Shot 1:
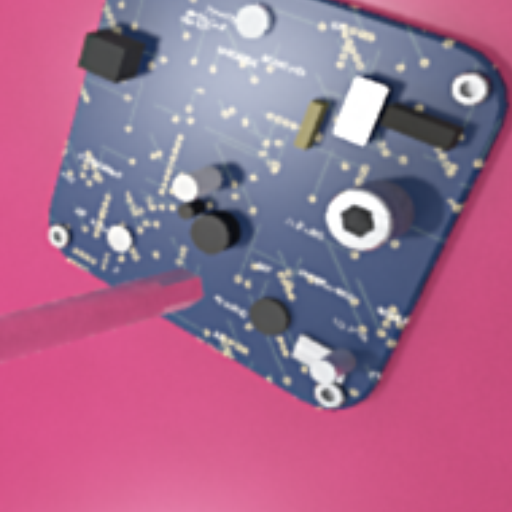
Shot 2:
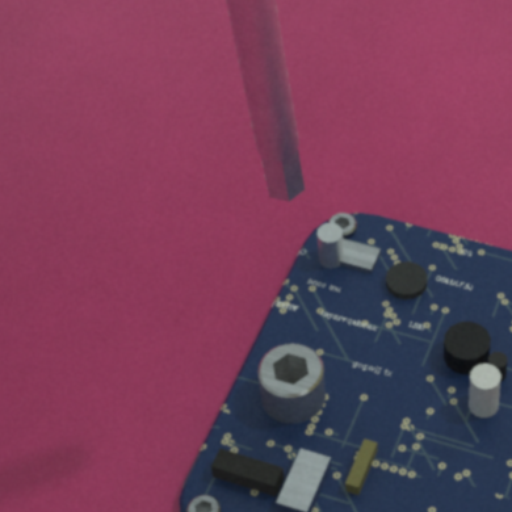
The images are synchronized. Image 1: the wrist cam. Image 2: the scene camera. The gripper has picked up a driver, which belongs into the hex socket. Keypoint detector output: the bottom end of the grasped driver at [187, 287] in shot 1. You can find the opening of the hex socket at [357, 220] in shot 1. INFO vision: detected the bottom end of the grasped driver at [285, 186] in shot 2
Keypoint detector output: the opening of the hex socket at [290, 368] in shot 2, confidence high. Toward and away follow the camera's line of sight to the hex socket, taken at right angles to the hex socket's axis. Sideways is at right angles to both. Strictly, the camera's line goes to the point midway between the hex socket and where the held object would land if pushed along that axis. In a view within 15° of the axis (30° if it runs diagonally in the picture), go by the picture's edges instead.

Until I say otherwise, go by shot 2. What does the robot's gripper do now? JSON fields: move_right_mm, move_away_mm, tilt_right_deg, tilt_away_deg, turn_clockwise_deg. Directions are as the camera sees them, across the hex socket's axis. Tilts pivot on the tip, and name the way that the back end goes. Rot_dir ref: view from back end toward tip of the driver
{"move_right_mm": -1.9, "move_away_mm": 1.0, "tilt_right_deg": 3, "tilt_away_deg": 7, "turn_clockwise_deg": 2}
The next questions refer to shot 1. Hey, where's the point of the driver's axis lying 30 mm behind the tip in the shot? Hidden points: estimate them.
[59, 322]
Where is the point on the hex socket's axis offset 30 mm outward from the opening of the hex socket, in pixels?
[256, 268]
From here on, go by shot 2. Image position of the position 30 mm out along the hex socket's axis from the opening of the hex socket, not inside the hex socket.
[278, 249]
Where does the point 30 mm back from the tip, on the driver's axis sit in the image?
[259, 47]
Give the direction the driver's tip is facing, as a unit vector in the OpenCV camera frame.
[0.04, 0.55, 0.84]
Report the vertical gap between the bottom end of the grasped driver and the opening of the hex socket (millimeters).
44.6 mm
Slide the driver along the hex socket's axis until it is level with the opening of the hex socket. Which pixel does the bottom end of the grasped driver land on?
[303, 372]
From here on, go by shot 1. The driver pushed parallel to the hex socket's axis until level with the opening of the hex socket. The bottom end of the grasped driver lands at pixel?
[344, 214]
